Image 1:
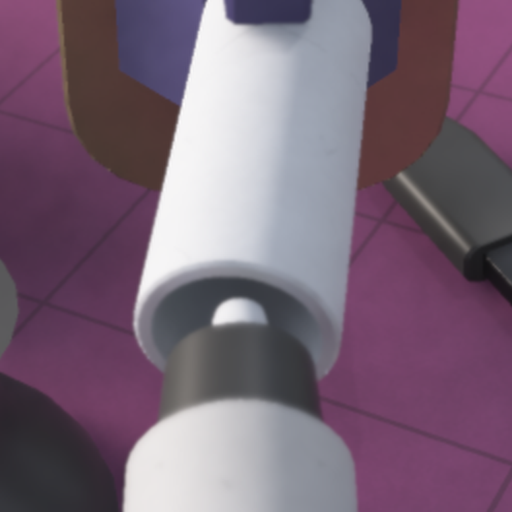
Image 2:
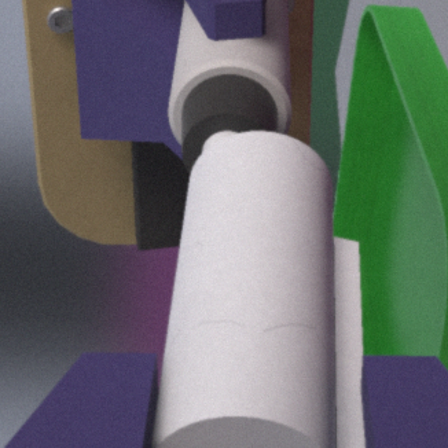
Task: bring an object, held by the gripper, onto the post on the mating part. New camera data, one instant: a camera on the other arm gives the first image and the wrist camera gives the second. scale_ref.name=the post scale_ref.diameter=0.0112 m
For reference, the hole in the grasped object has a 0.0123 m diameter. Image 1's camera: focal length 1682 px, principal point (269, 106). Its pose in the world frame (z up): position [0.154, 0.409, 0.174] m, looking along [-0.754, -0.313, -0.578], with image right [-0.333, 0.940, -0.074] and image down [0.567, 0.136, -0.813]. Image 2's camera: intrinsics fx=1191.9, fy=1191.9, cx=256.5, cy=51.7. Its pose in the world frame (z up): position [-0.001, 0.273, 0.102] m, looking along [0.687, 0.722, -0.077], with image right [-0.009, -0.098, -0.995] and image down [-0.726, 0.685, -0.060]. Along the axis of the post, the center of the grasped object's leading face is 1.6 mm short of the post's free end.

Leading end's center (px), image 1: (236, 336)
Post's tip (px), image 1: (240, 316)
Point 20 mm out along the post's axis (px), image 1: (239, 133)
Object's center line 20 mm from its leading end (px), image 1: (266, 150)
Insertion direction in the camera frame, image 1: [0.02, 0.62, -0.79]
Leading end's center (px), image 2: (261, 186)
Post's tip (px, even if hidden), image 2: (226, 180)
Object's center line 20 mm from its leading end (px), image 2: (251, 329)
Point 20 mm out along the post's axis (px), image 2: (219, 299)
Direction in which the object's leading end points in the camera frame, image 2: [0.05, -0.55, 0.83]
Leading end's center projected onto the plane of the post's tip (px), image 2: (261, 178)
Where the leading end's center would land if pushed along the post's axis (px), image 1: (236, 353)
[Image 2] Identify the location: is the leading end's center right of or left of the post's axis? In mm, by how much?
Right, 3.7 mm
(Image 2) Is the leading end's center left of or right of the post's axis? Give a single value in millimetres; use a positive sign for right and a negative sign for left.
3.7
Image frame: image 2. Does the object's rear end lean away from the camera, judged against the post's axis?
Yes
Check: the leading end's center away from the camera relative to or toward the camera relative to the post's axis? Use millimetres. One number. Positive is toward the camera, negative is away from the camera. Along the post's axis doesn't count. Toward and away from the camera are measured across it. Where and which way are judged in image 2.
0.4
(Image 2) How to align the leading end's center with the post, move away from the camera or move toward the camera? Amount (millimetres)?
Away, 0.4 mm
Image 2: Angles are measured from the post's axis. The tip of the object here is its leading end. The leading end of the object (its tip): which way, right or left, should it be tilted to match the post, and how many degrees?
Left, 1.9°
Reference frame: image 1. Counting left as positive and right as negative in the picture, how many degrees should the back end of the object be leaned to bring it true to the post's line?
7.1°
